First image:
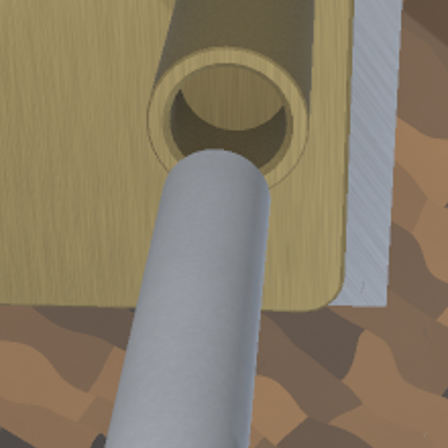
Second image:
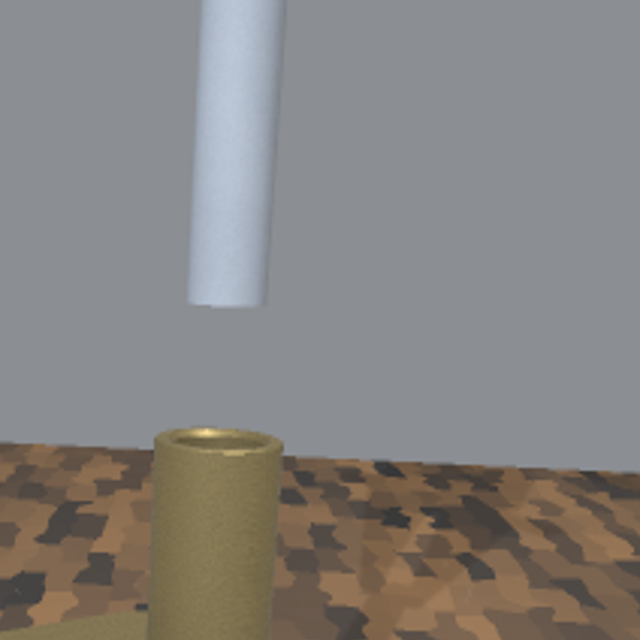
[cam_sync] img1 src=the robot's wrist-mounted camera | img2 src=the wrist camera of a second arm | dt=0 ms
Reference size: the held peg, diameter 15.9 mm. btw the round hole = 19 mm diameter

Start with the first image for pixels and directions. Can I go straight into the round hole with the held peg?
Yes. It's lined up and straight, so push it straight in.
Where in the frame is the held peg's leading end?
(216, 199)
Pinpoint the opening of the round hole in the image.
(227, 125)
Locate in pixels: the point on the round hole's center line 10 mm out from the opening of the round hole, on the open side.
(223, 151)
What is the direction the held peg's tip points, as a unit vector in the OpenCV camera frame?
[0.04, -0.54, 0.84]
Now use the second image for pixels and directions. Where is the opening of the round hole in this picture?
(218, 438)
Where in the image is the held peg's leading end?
(226, 303)
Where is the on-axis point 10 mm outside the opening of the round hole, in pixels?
(221, 389)
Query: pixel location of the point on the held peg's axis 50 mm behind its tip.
(242, 25)
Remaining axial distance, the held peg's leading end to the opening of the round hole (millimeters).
27.0 mm
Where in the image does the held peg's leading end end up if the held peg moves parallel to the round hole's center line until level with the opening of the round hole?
(219, 438)
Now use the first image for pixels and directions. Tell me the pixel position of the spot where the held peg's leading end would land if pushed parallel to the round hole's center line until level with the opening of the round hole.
(227, 125)
